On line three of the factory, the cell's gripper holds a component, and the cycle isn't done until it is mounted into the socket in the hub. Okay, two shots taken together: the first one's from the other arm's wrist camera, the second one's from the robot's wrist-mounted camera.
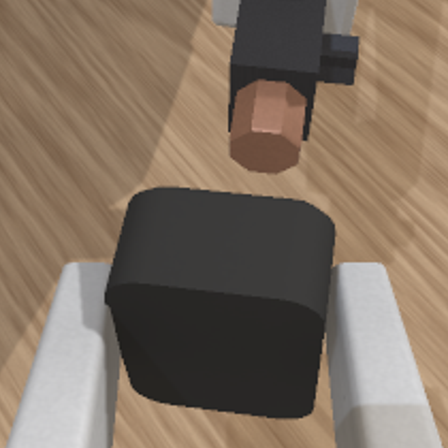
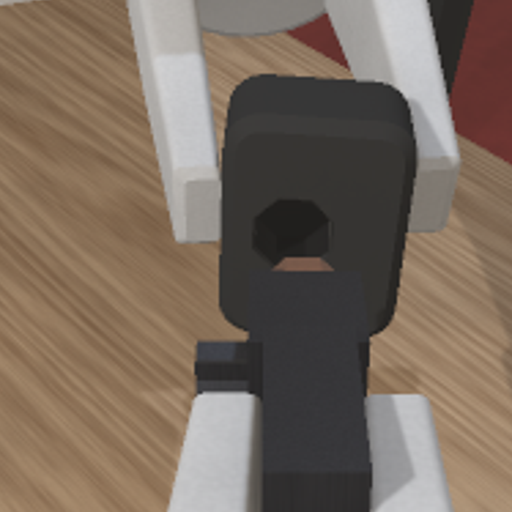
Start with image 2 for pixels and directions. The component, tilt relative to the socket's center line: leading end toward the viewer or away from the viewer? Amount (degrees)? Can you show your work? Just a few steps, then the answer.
If it were straight, the component would be seen about 32° from end-on
It's seen about 29° from end-on
Its back end leans 32 - 29 = 3° toward the viewer, so its leading end points away from the viewer
Final answer: away, 3°
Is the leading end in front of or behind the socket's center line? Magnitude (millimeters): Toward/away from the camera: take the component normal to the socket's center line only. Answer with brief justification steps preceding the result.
Image 2: leading end at (302, 292), socket at (292, 235)
Image 1: leading end at (264, 153), socket at (256, 261)
Let g be the gap along the axis, d the offset away from image 2's camera, and s the offset to the right in image 2
s ≈ 1.4 mm
In image 2 it looks 7.4 mm out along the axis: 0.49 g + 0.87 d - 0.01 s = 7.4
In image 1 it looks 16.5 mm out along the axis: 0.84 g - 0.54 d - 0.02 s = 16.5
Solving: g = 18.5 mm, d = -1.9 mm
Final answer: in front, 1.9 mm
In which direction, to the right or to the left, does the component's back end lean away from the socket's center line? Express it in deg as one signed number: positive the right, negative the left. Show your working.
Leading end at (302, 292)
30 mm back along its center line: (308, 425)
If it were straight, that would be at (301, 438)
The difference has a component of 6.7 px to the right
At about 9.1 px/mm, that's 6.7 / 9.1 = 0.7 mm
Its back end leans asin(0.7 / 30) = 1° that way, so its leading end points to the left
Final answer: 1
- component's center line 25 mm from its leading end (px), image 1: (280, 30)
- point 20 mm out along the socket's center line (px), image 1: (273, 154)
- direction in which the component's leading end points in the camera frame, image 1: [-0.13, 0.89, -0.43]
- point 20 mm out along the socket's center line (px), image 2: (291, 311)
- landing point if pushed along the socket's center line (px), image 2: (302, 224)
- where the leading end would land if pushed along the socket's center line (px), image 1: (247, 253)
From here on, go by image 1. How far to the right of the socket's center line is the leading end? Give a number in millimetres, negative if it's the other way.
-1.5
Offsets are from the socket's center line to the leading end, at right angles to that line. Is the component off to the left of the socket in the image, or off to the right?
It's off to the left.
